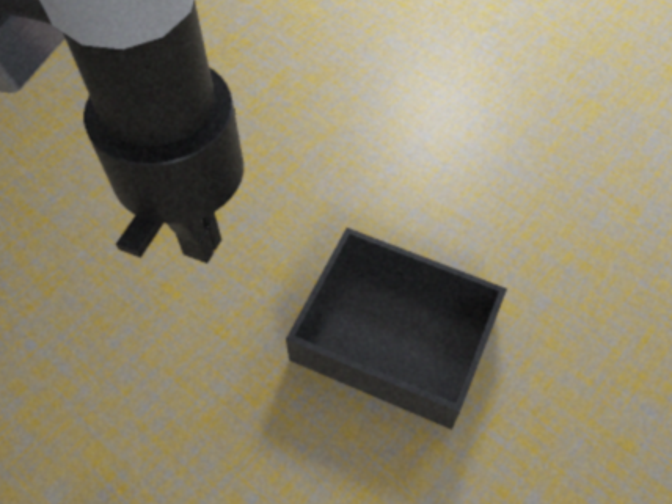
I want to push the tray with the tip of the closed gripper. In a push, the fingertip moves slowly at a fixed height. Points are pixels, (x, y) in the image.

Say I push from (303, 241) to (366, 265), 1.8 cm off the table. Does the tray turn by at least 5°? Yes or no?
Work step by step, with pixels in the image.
In the image, it goes mostly right.
The center of mass is at (396, 328). Projected to the push's height, it's at (397, 323).
The push's line passes above the center of mass.
Pushing right, above the center of mass, turns it clockwise.
Answer: Yes
